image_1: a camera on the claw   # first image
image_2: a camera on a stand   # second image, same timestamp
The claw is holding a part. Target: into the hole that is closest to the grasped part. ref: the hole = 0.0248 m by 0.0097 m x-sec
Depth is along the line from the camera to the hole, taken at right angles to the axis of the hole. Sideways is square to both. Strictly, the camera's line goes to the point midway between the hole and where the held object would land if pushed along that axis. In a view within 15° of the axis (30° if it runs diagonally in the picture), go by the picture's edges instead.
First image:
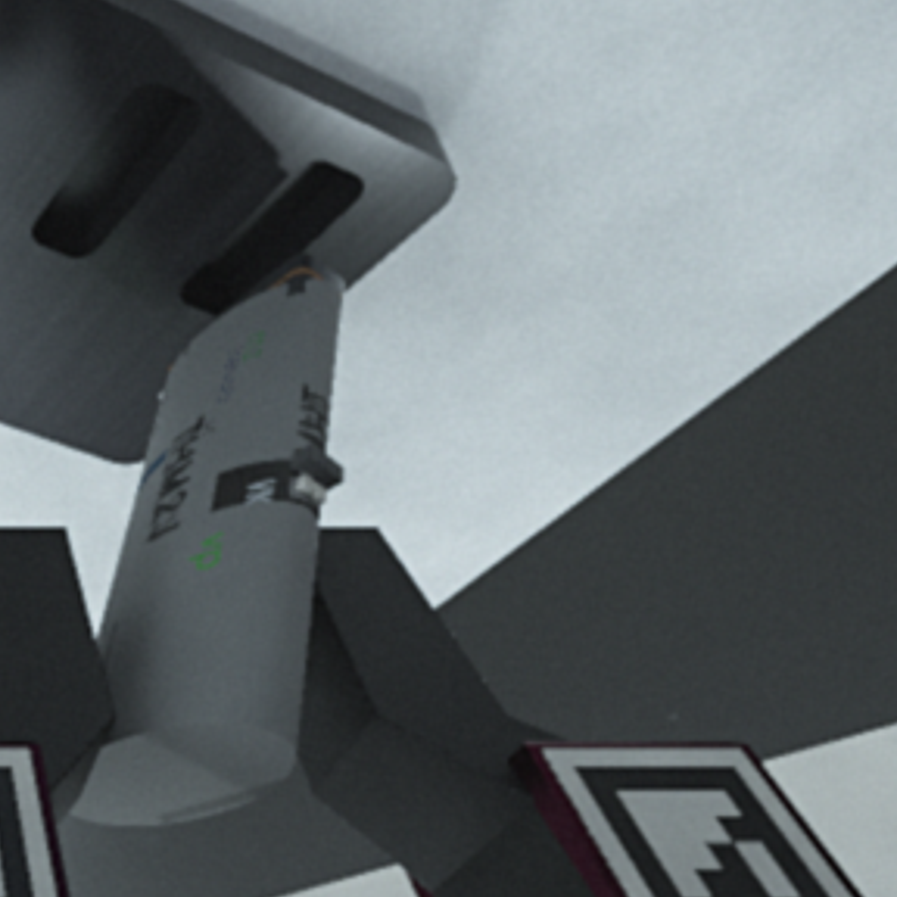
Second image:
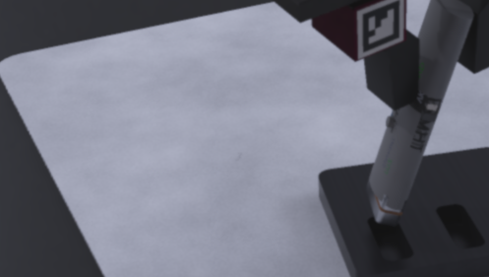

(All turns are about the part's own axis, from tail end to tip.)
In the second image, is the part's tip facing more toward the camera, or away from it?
Away

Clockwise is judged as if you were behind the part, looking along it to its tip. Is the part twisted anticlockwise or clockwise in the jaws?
Clockwise
